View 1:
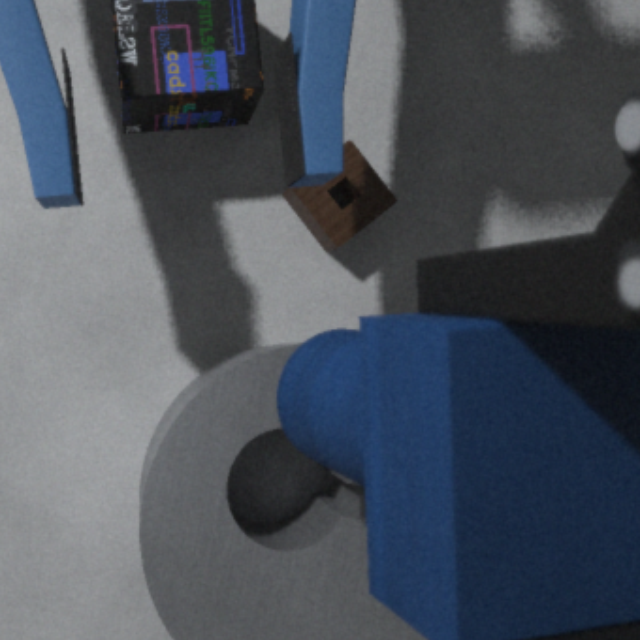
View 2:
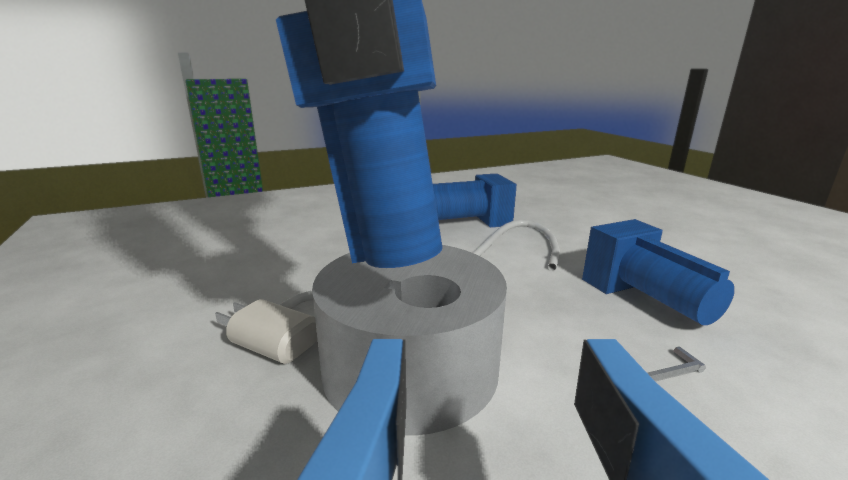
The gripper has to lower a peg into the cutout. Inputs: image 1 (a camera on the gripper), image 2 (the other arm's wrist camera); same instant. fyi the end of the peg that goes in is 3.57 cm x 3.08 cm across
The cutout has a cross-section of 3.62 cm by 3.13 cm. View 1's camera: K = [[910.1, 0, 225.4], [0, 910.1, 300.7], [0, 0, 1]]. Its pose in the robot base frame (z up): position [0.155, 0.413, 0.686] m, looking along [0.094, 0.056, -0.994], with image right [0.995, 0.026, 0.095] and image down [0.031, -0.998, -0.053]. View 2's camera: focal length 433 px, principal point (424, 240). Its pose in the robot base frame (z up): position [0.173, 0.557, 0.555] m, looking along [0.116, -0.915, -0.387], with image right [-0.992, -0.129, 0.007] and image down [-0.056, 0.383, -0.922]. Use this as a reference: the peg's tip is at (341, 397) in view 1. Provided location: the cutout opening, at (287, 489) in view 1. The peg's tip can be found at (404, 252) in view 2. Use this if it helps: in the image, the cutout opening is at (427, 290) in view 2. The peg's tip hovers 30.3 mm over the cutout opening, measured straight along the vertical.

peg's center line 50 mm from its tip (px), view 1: (455, 432)
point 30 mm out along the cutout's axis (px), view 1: (309, 509)
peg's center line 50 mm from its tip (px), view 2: (380, 123)
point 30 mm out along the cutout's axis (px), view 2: (428, 231)
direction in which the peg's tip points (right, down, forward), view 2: [0.16, 0.94, 0.30]
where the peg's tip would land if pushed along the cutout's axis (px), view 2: (404, 318)
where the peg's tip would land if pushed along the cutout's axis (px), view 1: (315, 391)
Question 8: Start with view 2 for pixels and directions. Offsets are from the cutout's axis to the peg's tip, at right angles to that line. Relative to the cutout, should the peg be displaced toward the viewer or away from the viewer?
Away from the viewer
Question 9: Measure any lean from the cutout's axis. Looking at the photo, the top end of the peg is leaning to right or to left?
left
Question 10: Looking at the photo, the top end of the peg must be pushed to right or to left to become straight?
right
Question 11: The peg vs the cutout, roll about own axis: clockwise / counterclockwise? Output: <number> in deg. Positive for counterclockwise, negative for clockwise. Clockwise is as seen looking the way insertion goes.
14.6
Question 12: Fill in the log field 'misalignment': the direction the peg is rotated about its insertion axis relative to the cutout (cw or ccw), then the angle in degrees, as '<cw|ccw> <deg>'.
ccw 14.6
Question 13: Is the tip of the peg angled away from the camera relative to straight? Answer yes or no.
no
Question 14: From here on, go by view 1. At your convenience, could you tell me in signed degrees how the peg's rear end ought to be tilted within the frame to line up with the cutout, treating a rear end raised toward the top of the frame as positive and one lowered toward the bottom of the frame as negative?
+4.2°
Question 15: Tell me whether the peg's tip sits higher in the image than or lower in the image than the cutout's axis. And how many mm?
higher, 24.9 mm
